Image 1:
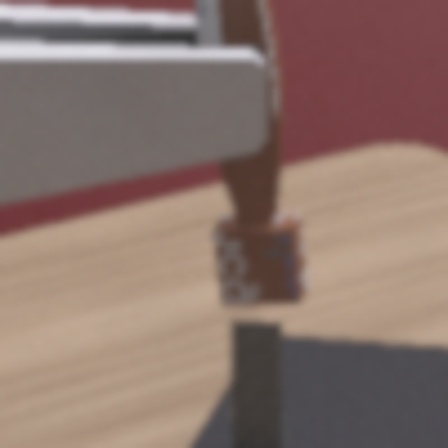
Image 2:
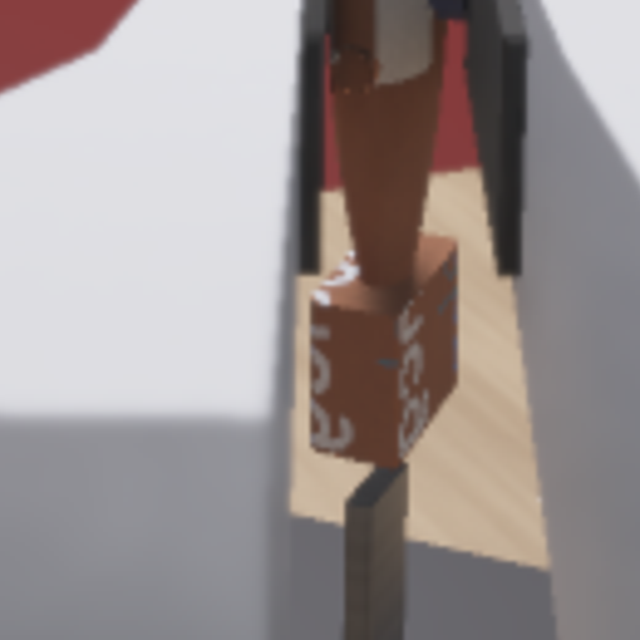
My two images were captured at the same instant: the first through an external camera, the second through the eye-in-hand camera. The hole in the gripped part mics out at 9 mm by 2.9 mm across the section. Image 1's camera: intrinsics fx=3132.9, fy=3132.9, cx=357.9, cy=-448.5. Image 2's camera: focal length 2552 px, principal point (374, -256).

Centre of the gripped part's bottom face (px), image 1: (265, 297)
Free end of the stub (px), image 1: (256, 323)
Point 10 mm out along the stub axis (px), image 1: (255, 263)
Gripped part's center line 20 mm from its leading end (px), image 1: (251, 178)
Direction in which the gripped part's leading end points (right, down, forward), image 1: [0.10, 0.98, 0.14]
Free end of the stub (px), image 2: (377, 481)
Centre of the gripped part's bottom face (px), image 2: (385, 419)
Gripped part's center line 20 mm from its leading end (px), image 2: (387, 179)
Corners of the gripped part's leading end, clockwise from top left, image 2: (374, 369), (458, 386), (397, 473), (308, 453)
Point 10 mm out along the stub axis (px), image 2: (380, 358)
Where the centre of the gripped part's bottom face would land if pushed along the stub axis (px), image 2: (384, 472)
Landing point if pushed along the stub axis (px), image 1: (265, 324)
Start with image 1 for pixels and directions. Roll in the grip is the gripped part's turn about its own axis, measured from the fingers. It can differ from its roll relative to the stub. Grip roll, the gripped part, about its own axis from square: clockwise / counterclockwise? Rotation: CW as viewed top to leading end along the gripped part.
Clockwise
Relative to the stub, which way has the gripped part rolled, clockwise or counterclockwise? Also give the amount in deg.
0°
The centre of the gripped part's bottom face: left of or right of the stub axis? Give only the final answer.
Right
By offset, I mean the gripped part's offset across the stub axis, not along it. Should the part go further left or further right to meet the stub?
left
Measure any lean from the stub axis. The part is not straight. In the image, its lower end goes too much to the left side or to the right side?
right
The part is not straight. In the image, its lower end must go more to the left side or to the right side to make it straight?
left
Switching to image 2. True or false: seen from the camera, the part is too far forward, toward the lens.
False
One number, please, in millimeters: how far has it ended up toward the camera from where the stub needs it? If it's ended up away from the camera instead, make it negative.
-1 mm
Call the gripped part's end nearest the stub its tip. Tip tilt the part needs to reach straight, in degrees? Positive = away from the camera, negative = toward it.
-5°
